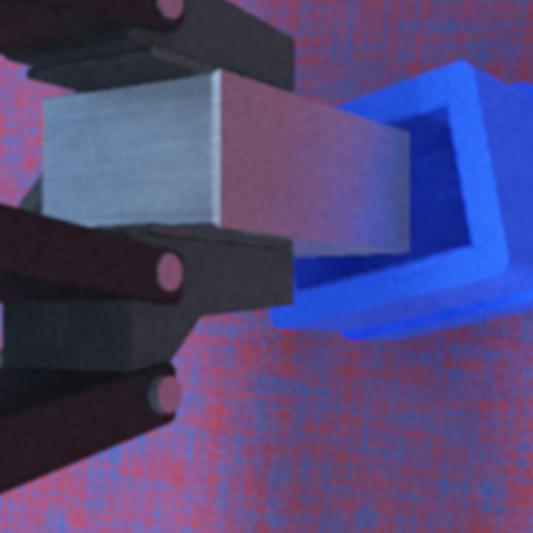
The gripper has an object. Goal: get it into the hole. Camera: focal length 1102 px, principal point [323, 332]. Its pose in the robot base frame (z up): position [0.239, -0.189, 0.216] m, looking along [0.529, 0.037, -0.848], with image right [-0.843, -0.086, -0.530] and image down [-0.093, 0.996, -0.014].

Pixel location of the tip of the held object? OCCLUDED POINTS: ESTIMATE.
[331, 198]

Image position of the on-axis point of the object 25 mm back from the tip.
[250, 182]

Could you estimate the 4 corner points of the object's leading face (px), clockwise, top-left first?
[260, 152], [407, 137], [407, 248], [260, 255]

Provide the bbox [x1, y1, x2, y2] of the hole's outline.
[273, 104, 470, 291]

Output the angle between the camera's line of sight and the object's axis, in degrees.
32

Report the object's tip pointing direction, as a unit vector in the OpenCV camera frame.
[0.53, 0.00, 0.85]

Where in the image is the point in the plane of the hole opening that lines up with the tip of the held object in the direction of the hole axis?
[342, 201]

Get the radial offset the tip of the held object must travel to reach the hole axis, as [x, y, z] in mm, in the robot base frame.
[-5.1, -0.1, 0.0]

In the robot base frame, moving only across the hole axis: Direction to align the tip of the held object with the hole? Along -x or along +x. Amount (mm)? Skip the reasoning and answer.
5.1 mm -x

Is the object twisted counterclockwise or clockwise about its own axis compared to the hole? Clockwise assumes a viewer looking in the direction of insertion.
Clockwise

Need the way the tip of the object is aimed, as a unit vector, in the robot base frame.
[0.01, -0.01, -1.00]

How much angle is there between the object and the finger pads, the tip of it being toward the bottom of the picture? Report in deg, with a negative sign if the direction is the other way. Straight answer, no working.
0

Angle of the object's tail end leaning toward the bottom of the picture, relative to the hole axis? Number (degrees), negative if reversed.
1

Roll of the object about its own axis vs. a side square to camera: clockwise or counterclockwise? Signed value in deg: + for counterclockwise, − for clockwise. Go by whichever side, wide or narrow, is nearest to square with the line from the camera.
13

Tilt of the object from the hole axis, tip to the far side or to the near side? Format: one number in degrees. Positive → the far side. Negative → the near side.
0

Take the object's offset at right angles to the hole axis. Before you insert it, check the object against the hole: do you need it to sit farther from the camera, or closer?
Closer
